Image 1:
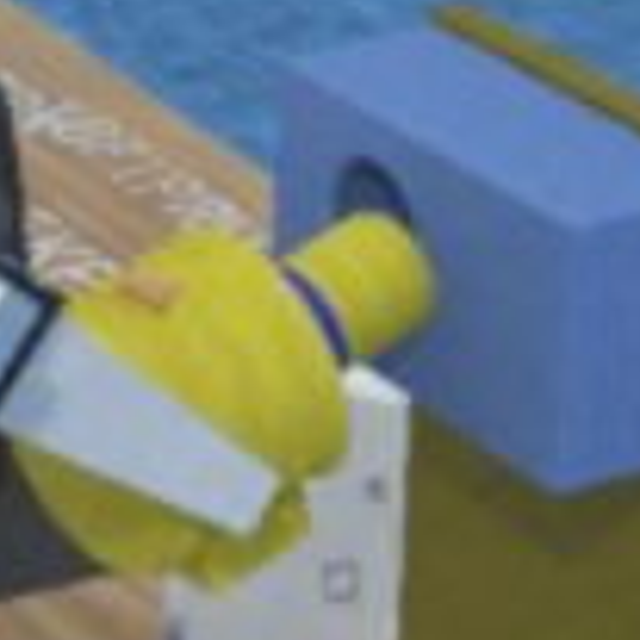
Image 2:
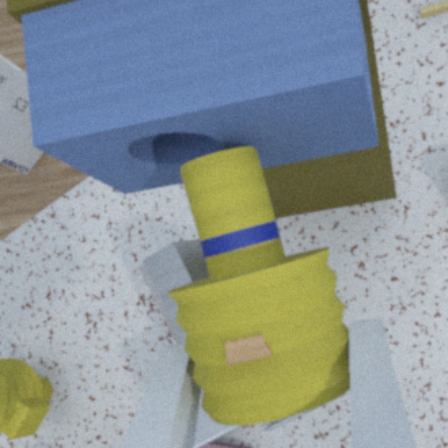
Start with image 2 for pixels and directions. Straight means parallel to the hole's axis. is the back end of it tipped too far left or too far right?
right

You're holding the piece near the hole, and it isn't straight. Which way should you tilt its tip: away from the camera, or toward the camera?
away

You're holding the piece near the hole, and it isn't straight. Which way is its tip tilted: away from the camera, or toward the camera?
toward

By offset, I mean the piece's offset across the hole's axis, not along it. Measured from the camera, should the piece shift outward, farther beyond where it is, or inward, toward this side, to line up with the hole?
Outward

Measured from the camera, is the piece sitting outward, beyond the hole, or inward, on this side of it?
Inward

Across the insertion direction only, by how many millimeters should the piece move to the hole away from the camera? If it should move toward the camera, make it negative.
+1.6 mm

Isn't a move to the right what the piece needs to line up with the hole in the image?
No
